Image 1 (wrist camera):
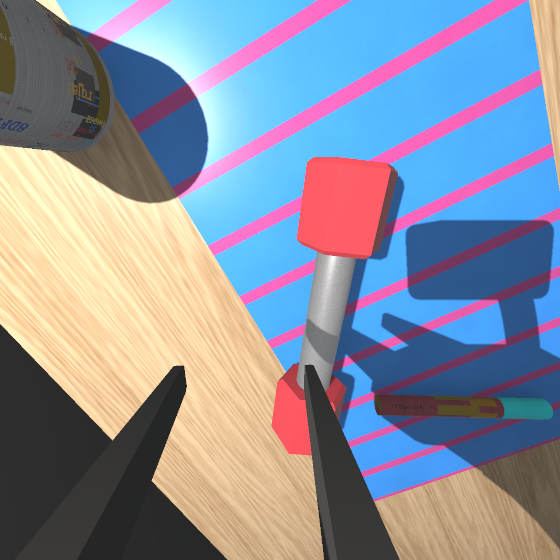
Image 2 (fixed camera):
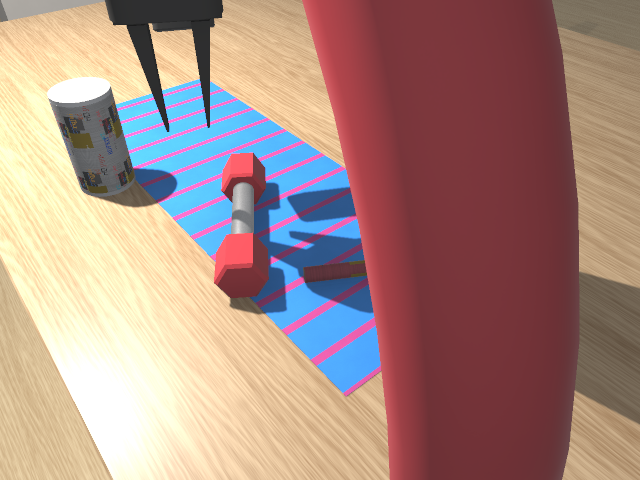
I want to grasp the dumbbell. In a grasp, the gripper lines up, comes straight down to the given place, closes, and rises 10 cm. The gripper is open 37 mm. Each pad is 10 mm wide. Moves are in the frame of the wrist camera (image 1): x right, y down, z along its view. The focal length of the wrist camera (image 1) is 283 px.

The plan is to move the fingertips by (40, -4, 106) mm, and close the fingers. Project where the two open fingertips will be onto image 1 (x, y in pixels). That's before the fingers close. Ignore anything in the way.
(296, 317) and (349, 317)

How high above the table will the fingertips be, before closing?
17 mm

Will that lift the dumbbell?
Yes.
